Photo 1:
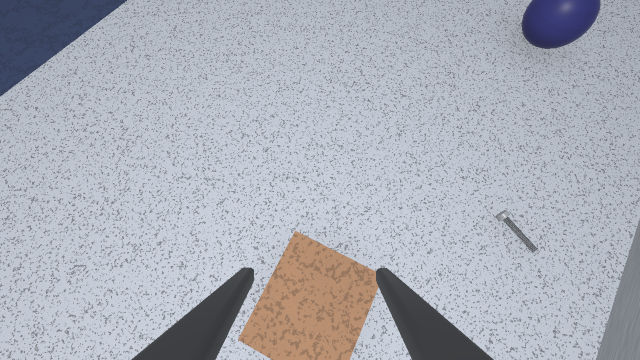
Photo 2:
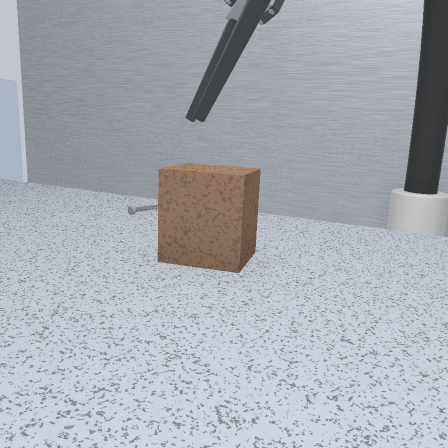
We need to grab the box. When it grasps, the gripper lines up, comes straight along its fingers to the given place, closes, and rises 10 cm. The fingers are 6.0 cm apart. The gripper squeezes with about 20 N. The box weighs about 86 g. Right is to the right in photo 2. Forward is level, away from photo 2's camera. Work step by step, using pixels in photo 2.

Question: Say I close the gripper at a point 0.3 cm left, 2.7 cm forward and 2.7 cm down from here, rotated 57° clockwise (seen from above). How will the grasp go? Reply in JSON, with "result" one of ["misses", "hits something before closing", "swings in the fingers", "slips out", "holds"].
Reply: Open fingertips: (163, 151) and (215, 151)
Their height above the table: 9.0 cm
Way in: clear.
Between the pads: nothing. They close 1.1 cm short of it.
Answer: {"result": "misses"}
